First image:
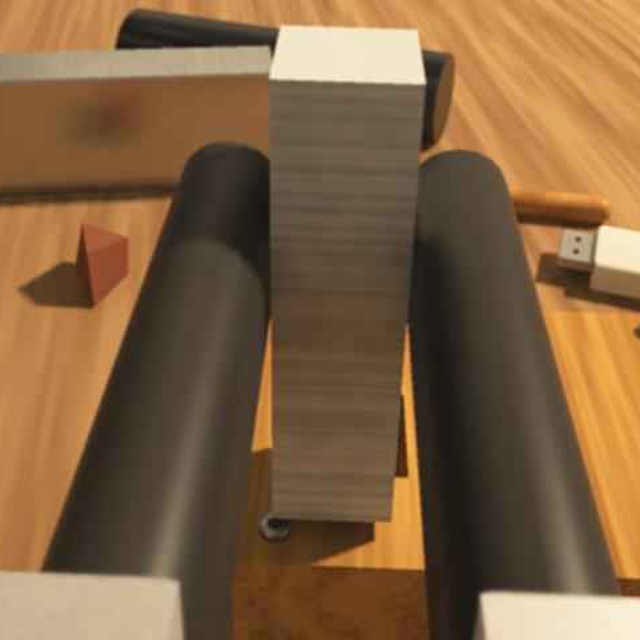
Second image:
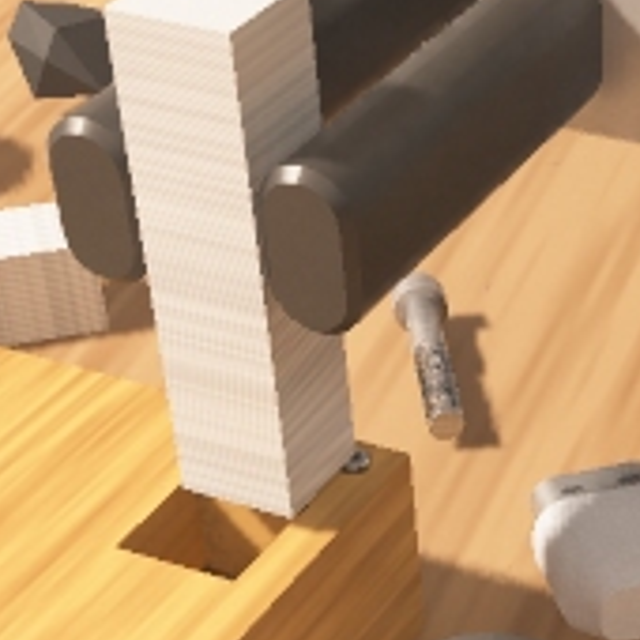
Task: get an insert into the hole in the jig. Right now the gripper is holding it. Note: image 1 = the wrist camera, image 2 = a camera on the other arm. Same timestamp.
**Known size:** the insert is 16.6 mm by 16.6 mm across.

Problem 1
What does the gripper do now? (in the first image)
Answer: Shift the insert 2 mm right and 11 mm away from the camera. Then push it straight in.
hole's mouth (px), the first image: [349, 431]
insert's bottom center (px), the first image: [333, 474]
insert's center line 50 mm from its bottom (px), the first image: [343, 176]
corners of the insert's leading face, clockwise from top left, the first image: [281, 431], [388, 435], [391, 522], [272, 517]
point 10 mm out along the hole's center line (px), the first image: [351, 383]
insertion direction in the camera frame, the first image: [-0.03, 0.88, 0.47]
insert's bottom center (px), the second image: [270, 469]
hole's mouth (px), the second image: [212, 525]
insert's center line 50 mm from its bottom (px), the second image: [223, 123]
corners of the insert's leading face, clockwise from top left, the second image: [183, 488], [250, 423], [356, 451], [292, 518]
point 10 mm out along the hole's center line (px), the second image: [202, 462]
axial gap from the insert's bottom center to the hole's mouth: 2 mm
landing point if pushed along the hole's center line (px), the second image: [272, 484]
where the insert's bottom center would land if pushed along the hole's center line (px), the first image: [333, 486]
